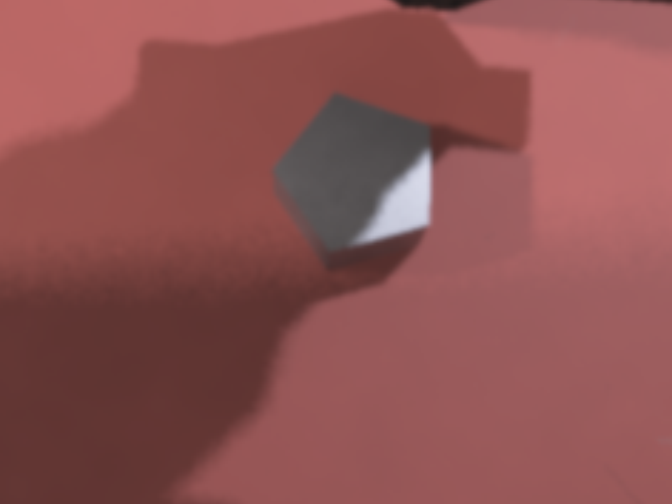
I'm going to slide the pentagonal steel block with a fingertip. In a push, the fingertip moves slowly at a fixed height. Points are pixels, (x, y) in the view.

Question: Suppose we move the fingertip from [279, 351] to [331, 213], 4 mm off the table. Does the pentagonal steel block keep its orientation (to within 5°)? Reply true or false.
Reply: true
